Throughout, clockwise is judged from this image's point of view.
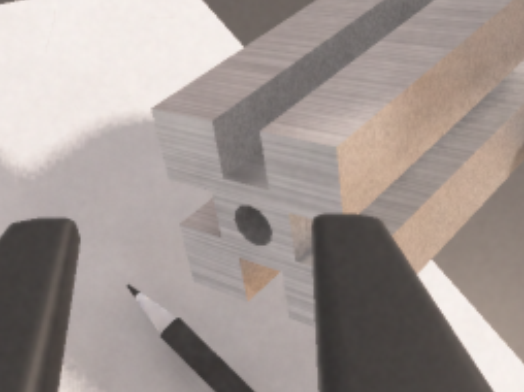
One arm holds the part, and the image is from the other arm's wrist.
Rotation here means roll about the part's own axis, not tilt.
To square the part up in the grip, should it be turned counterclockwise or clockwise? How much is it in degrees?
Clockwise, 32°
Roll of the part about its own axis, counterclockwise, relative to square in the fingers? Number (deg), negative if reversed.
32
